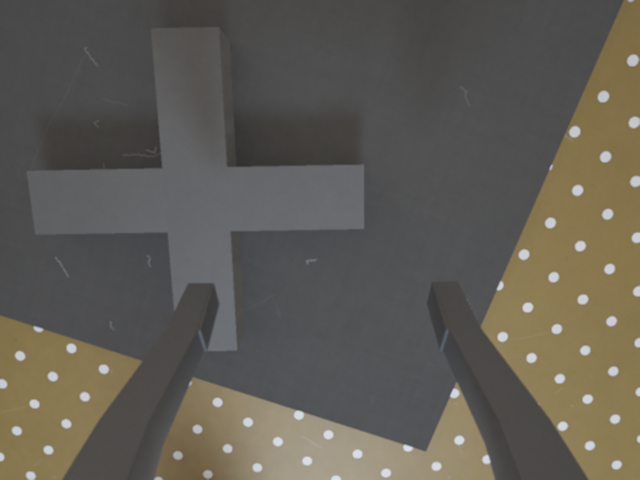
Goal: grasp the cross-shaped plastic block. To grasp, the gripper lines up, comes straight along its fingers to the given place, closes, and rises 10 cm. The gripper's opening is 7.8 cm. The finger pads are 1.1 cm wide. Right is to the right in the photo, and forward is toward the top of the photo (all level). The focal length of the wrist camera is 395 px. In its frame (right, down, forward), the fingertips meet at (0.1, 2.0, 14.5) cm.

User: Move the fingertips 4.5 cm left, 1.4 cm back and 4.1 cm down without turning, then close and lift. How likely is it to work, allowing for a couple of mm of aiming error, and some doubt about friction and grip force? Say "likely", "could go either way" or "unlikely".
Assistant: could go either way

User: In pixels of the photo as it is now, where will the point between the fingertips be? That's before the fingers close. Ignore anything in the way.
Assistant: (227, 295)

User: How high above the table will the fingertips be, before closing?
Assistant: 2.5 cm
